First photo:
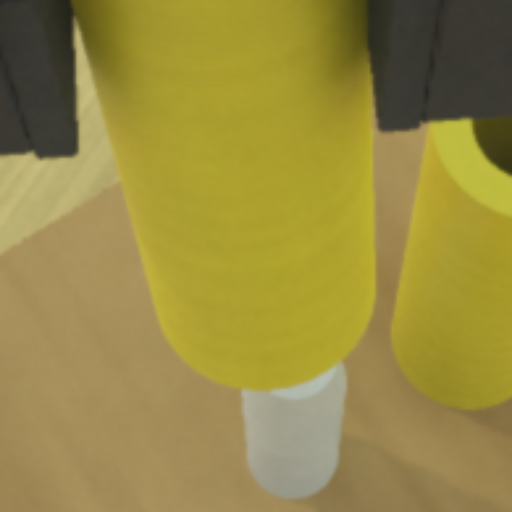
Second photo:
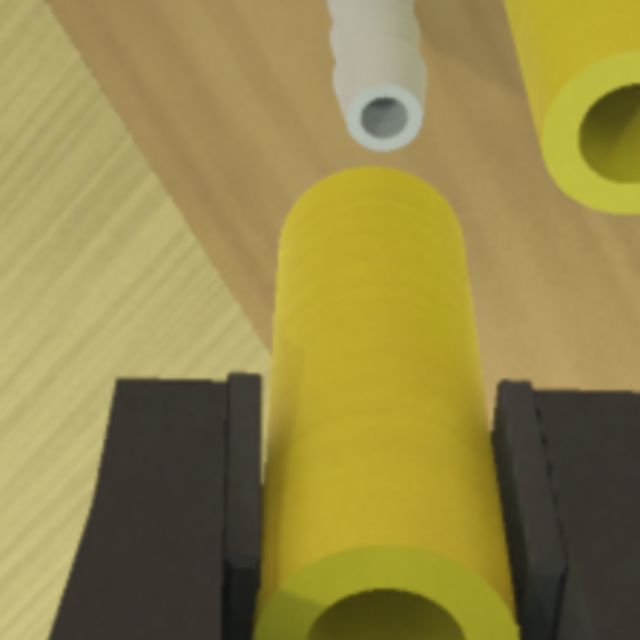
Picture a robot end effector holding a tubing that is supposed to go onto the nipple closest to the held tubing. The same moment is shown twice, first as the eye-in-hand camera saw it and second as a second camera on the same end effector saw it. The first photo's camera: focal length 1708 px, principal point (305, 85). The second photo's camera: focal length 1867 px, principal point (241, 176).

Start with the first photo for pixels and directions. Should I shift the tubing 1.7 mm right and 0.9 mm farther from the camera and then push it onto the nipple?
No. Tilt the tubing's back end 3.0° right and 7.5° closer to the camera, pivoting on its leading end. Then make that move, and guide it straight on.
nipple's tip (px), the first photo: (294, 356)
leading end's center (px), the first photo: (265, 289)
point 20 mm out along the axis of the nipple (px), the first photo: (295, 255)
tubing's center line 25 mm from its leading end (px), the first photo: (229, 45)
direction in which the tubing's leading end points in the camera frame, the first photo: [0.04, 0.54, 0.84]
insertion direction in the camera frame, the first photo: [-0.01, 0.43, 0.91]
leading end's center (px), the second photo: (371, 248)
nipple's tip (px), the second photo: (384, 118)
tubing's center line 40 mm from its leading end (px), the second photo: (383, 603)
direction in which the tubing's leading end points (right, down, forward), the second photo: [0.05, -0.40, 0.91]
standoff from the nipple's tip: 16.9 mm
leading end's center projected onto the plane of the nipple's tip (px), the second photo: (360, 126)
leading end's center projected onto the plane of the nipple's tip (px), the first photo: (268, 370)
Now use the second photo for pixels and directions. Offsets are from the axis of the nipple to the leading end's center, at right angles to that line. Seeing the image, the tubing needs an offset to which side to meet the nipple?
The right
